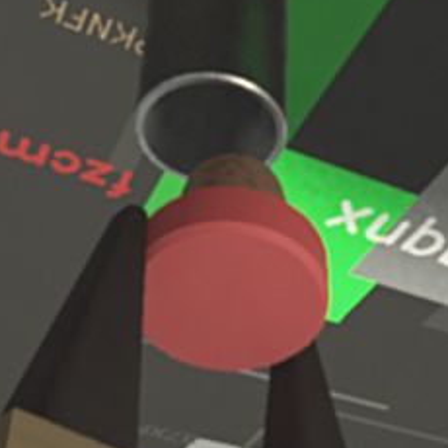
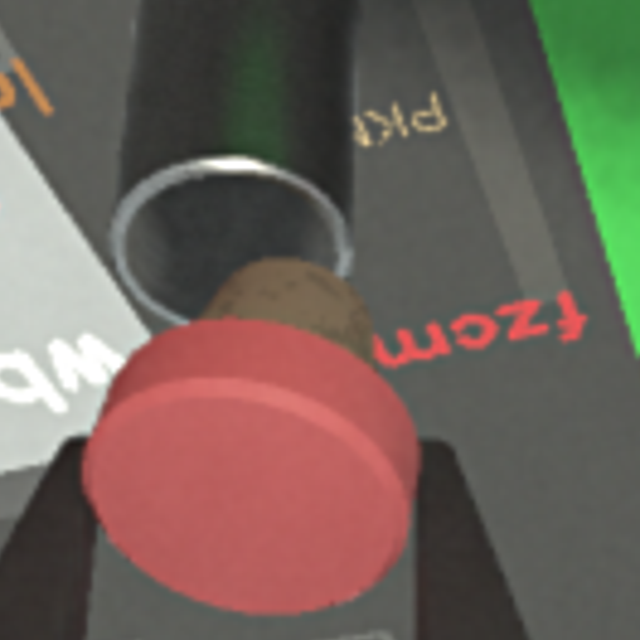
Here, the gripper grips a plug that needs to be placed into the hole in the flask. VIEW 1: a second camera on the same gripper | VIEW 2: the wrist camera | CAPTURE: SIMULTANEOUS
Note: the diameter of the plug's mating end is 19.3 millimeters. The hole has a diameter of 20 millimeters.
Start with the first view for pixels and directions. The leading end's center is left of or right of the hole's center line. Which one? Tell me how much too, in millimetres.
Right, 3.9 mm
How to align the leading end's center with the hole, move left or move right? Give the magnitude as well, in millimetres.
Left, 3.9 mm
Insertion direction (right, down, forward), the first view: [0.01, -0.85, 0.52]
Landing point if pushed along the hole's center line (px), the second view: [296, 263]
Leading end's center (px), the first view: [233, 195]
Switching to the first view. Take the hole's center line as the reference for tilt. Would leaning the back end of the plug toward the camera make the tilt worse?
Yes
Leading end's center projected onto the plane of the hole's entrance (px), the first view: [235, 157]
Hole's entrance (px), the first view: [210, 134]
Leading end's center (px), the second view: [293, 325]
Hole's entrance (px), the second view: [231, 256]
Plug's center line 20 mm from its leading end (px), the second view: [251, 479]
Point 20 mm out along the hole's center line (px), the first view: [204, 240]
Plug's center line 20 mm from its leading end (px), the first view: [228, 286]
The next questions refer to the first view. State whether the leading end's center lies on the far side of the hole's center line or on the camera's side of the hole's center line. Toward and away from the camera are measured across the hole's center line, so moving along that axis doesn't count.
Far side
